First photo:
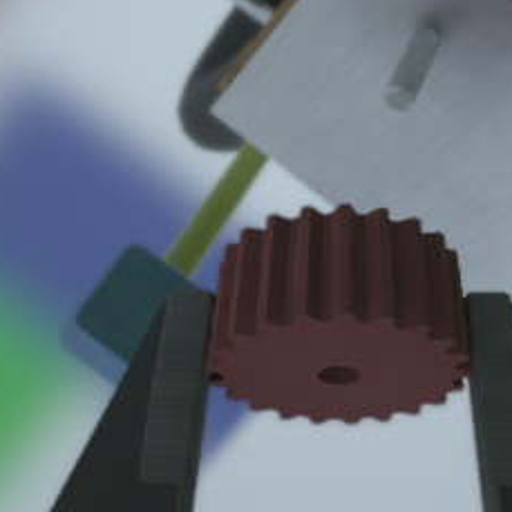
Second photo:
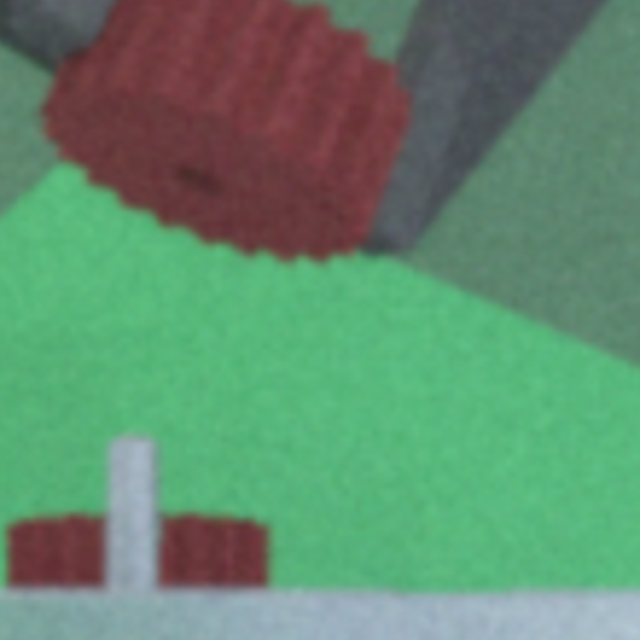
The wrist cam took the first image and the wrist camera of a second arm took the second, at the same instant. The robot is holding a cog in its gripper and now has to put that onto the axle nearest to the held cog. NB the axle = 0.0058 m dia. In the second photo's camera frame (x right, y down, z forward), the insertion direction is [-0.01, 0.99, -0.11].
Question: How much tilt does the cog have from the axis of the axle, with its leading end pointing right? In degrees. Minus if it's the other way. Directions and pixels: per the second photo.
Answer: -22
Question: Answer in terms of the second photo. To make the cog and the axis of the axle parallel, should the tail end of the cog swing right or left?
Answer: Left
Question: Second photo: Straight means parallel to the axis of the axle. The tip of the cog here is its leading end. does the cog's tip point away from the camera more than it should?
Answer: no
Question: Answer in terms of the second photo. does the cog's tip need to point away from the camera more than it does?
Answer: yes
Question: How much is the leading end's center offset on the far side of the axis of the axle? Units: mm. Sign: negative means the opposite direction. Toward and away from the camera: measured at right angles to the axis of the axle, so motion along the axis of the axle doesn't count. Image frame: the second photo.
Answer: -12.9
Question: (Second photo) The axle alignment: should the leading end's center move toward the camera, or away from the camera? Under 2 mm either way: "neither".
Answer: Away
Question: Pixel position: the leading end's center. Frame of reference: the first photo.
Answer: [339, 271]
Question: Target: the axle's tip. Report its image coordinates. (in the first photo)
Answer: [397, 101]
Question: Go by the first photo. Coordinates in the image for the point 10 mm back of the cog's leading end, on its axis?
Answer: [339, 333]
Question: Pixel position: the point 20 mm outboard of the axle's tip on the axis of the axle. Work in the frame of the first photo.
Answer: [359, 179]
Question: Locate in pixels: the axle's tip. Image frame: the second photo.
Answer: [133, 437]
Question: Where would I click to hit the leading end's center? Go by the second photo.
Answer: [199, 181]
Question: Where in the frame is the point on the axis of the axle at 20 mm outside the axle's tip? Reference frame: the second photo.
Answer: [134, 269]
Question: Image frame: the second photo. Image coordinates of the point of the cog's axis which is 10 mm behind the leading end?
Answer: [231, 105]
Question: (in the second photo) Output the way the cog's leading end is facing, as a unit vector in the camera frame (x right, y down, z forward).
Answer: [-0.38, 0.91, -0.13]
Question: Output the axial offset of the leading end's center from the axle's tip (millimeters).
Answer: 26.3
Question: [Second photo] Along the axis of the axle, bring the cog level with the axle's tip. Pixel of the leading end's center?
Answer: [201, 417]
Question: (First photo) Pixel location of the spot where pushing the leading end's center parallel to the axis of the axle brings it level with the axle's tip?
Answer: [388, 161]
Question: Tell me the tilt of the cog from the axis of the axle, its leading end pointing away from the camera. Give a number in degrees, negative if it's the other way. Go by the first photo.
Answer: -4
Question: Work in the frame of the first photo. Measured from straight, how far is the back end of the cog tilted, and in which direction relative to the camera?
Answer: 4°, away from the camera
